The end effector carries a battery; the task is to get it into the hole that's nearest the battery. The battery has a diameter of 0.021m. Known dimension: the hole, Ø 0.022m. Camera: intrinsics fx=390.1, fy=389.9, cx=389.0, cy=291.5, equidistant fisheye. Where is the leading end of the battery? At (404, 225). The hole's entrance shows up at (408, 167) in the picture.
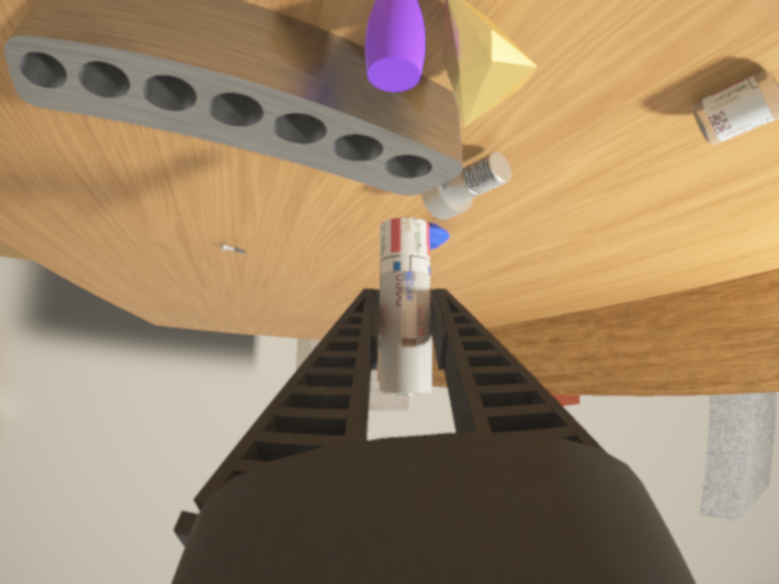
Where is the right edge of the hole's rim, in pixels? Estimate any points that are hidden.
(432, 167)

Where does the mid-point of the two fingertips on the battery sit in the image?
(404, 303)

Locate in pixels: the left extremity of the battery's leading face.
(380, 226)

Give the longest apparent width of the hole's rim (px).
48

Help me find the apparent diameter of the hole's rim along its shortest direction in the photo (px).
24

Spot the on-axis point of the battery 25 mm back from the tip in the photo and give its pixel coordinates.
(405, 282)

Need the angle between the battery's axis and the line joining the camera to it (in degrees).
69

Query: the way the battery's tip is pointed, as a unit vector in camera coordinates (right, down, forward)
[0.00, -0.98, 0.20]

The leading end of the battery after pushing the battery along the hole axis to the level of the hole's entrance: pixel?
(405, 168)

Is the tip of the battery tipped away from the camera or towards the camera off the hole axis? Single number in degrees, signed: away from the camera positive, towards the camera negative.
0

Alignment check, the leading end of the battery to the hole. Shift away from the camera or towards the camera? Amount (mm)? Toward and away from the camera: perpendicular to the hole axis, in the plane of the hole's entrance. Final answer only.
1.2 mm towards

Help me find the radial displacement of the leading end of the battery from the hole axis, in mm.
1.7
